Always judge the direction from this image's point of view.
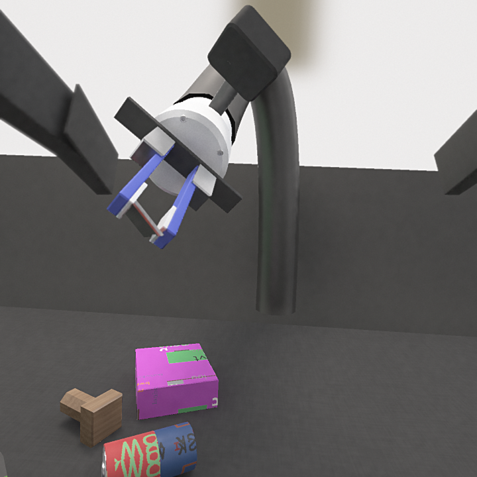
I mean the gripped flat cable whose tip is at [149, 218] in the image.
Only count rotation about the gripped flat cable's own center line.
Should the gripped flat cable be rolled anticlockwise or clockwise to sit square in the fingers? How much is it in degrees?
15° anticlockwise
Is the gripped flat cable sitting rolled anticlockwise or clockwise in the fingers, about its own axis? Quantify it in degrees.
15° clockwise
